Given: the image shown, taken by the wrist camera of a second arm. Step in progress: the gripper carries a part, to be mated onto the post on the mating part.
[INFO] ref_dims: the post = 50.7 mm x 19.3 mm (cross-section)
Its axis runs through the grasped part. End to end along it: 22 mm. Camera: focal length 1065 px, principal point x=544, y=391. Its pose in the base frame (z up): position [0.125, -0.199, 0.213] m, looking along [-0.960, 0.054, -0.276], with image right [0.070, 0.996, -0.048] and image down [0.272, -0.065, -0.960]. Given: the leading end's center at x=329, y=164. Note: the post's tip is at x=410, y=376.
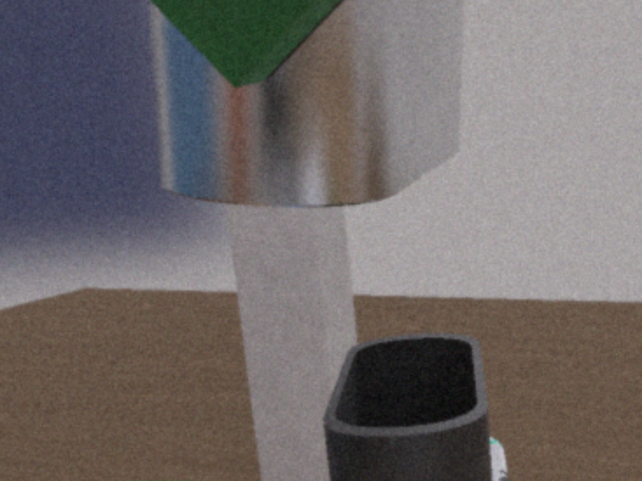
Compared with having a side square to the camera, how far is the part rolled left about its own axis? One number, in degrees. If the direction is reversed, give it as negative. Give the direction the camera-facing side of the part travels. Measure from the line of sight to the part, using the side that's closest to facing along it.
18
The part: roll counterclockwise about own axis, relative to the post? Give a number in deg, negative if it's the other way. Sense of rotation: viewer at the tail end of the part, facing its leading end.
-12
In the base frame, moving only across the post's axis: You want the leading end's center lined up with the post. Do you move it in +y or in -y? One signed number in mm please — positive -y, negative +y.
-7.8
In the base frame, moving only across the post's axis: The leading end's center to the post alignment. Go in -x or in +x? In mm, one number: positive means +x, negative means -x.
0.2
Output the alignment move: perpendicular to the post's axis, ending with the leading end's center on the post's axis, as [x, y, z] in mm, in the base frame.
[0.2, 7.8, 0.0]
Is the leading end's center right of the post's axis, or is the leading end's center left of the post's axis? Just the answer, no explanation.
Left
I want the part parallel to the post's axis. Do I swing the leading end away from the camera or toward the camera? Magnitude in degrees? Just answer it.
6 deg toward
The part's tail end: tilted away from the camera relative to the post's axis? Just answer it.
No
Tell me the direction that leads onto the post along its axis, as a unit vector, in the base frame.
[0.00, 0.00, -1.00]
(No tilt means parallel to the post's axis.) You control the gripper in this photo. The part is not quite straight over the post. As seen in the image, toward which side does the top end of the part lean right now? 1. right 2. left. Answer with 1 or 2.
1
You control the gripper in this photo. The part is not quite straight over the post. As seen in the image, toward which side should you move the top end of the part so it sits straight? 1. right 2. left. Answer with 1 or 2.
2
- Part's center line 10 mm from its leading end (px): x=328, y=81
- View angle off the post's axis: 75 deg
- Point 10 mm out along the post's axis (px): x=403, y=301
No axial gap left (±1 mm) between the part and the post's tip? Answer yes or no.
No
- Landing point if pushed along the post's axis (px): x=351, y=379
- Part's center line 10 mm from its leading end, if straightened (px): x=321, y=81
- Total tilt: 8 deg
